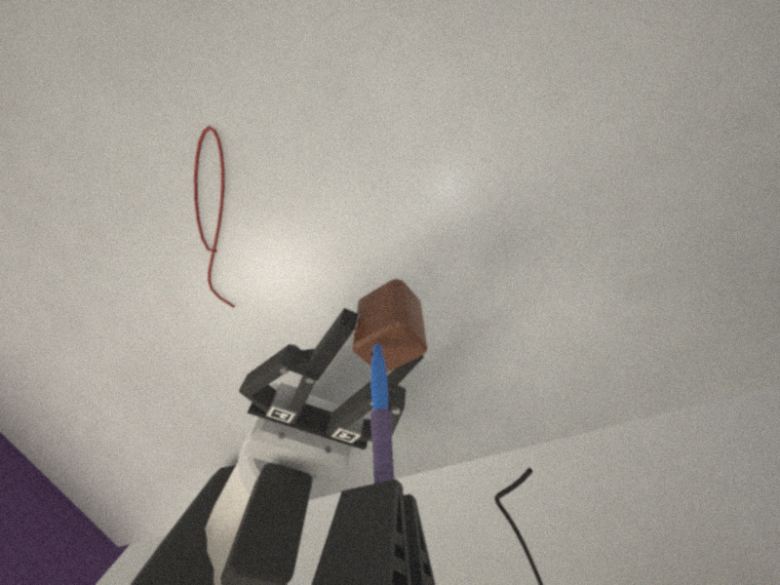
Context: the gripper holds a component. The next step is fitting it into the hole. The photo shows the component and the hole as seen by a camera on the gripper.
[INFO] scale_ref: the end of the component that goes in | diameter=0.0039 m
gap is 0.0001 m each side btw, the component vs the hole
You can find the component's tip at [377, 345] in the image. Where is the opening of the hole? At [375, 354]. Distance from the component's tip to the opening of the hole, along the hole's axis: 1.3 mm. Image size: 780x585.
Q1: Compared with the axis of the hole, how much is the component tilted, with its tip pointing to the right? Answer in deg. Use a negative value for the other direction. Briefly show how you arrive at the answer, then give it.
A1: Tip at [377, 345]
50 mm back along its center line: [383, 463]
If it were straight, that would be at [373, 463]
The difference has a component of 9.6 px to the right
At about 3.17 px/mm, that's 9.6 / 3.17 = 3.0 mm
Its tail end leans asin(3.0 / 50) = 3° that way, so its tip points to the left
Final answer: -3

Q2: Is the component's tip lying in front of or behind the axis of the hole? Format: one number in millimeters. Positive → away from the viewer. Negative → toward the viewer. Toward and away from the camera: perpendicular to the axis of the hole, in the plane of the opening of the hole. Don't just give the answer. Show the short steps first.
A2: Tip at [377, 345], hole at [375, 354]
Gap along the axis ≈ 1.3 mm
Pushed straight in, it lands at [377, 343]
Its miss has a component of 10.9 px toward the viewer
Scale that way ≈ 1.51 px/mm
Offset = 10.9 / 1.51 = 7.2 mm
Final answer: -7.2

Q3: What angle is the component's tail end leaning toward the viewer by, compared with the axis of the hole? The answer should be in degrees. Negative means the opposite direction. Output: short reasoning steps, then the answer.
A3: If it were straight, the component would be seen about 47° from end-on
It's seen about 47° from end-on
Its tail end leans 47 - 47 = 0°
Final answer: 0

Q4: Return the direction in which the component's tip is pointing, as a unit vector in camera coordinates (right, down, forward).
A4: [-0.07, -0.61, 0.79]

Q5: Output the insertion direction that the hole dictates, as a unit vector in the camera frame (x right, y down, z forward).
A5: [-0.01, -0.61, 0.79]

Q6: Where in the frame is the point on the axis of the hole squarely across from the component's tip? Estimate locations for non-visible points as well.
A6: [375, 356]
